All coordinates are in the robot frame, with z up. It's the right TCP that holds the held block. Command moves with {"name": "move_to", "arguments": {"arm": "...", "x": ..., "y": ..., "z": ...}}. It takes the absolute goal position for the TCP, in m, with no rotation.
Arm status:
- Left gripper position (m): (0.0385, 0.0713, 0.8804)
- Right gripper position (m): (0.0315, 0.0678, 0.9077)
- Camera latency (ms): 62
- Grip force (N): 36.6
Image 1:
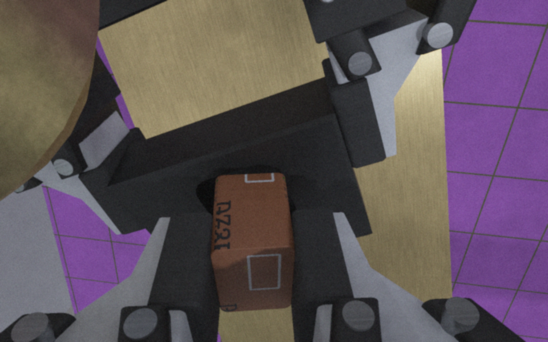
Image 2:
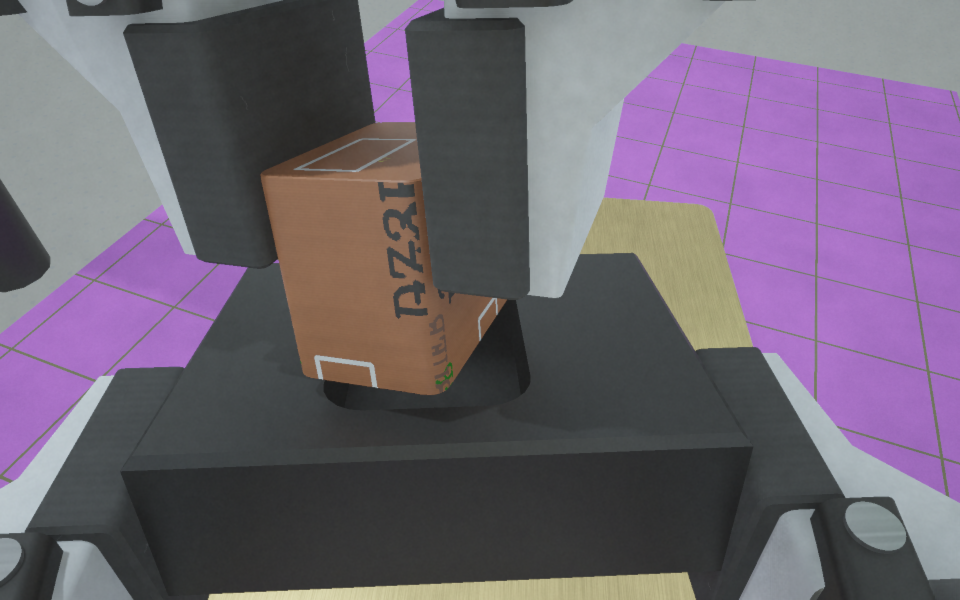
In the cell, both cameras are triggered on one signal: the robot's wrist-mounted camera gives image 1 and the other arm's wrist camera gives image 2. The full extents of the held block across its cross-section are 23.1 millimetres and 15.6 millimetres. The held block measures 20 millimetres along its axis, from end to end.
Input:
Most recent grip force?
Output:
36.6 N
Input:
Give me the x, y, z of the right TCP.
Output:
(0.0315, 0.0678, 0.9077)
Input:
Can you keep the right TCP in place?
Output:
{"name": "move_to", "arguments": {"arm": "right", "x": 0.0315, "y": 0.0678, "z": 0.9077}}
